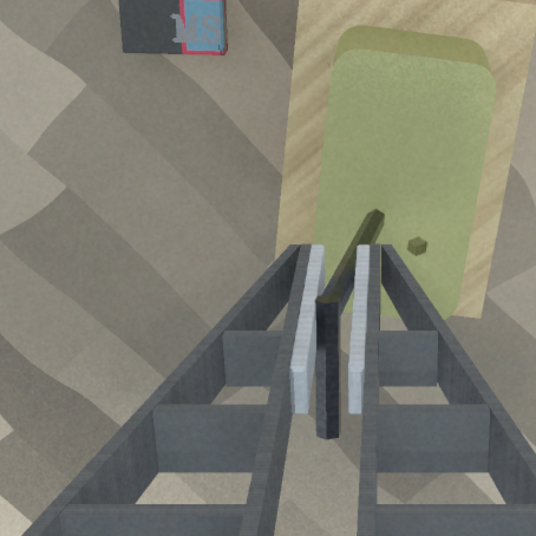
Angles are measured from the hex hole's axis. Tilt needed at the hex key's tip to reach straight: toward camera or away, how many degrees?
Toward, 9.2°
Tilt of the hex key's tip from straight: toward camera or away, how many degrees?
Away, 9.2°
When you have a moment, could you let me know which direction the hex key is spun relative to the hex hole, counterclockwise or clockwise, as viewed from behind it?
Counterclockwise
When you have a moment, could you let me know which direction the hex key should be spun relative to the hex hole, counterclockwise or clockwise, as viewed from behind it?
Clockwise
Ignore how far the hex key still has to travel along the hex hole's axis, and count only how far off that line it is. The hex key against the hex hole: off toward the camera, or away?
toward the camera
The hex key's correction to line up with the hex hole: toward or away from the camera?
Away
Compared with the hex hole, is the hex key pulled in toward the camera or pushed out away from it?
Pulled in
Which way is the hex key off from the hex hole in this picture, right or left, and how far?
Left, 8 mm
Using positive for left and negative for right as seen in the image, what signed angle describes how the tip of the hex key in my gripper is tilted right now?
-6.3°
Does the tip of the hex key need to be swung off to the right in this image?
No.
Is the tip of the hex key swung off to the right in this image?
Yes.
